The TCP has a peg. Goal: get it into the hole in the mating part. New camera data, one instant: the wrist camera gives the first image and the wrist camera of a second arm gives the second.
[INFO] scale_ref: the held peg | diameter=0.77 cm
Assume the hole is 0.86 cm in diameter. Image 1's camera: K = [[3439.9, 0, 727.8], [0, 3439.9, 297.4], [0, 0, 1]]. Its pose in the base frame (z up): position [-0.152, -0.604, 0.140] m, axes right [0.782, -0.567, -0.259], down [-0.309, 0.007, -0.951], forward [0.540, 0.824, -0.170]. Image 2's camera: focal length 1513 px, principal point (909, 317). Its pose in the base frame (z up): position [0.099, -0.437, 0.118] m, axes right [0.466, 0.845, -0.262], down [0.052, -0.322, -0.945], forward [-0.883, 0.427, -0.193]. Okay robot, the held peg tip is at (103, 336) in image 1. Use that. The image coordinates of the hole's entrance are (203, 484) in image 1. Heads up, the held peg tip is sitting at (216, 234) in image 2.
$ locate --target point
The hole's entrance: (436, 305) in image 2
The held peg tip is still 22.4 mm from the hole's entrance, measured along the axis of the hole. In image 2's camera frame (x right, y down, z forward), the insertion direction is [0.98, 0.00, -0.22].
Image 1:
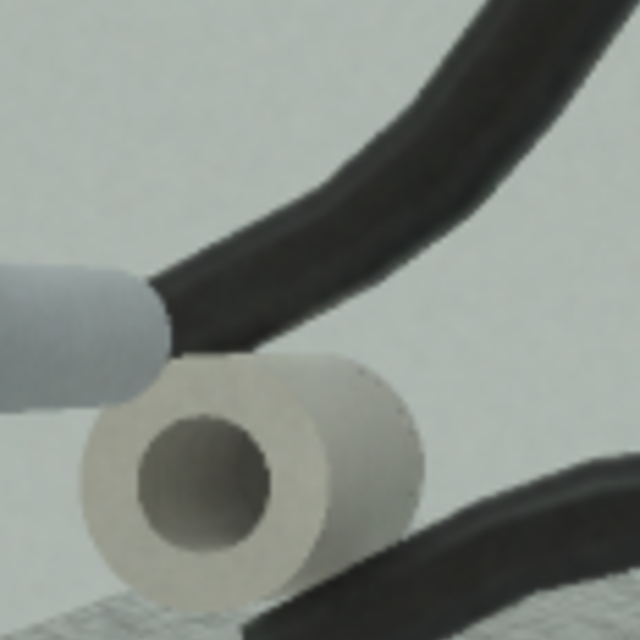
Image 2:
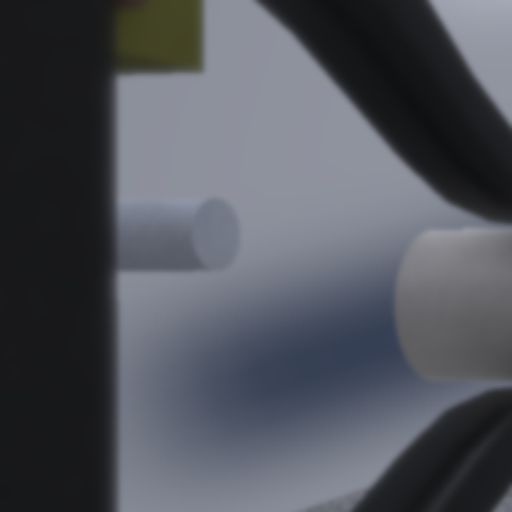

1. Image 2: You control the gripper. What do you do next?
Shift the peg 8 mm down in the image and 5 mm away from the camera. Then push it straight in.
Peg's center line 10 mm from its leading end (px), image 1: (40, 337)
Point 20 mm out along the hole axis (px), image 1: (95, 500)
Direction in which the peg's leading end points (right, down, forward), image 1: [0.15, 0.01, 0.99]
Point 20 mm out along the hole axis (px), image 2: (269, 305)
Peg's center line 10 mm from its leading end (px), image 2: (135, 235)
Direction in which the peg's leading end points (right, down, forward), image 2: [0.98, 0.00, -0.22]
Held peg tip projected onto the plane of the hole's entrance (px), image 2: (408, 231)
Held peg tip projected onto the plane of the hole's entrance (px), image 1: (223, 335)
